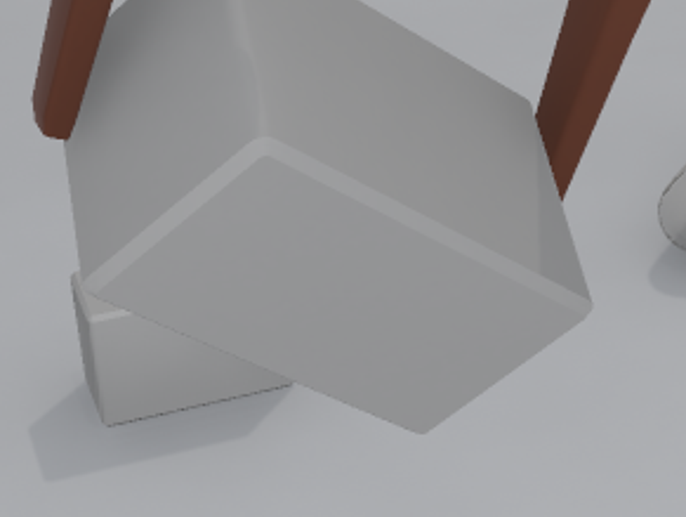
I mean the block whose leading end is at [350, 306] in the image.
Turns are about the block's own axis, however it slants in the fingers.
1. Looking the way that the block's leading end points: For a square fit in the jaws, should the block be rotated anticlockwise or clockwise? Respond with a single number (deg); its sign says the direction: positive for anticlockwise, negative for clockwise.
-20

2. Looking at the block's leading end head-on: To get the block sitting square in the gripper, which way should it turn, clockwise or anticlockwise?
Anticlockwise
